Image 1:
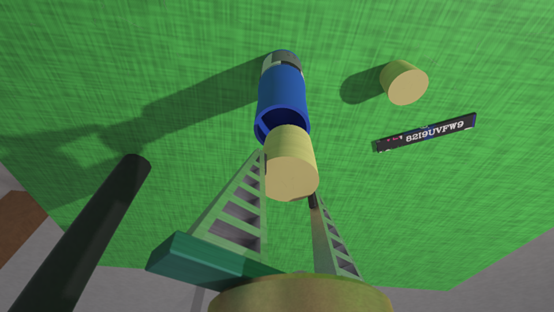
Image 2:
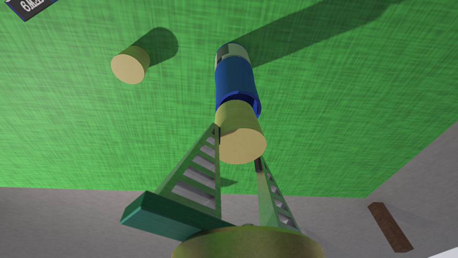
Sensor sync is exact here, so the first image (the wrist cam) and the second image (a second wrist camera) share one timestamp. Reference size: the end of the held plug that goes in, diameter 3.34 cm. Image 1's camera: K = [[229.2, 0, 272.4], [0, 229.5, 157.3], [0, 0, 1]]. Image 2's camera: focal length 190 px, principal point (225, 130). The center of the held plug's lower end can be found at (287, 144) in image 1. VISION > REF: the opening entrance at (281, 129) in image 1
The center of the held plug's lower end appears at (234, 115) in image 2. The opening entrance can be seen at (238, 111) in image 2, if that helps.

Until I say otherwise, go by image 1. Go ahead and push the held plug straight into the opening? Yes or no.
No. Swing the held plug's tail end 2.3° right, pivoting on its leading end. Move the held plug 3.9 mm left and 3.9 mm to the near side. Then guide it straight in.
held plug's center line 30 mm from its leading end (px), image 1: (286, 175)
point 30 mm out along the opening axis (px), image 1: (282, 158)
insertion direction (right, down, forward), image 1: [0.03, -0.66, 0.75]
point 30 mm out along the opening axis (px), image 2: (241, 135)
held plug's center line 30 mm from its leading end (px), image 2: (239, 143)
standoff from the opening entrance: 11.5 mm
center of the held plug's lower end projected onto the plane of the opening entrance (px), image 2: (233, 107)
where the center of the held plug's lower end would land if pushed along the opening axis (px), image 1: (287, 134)
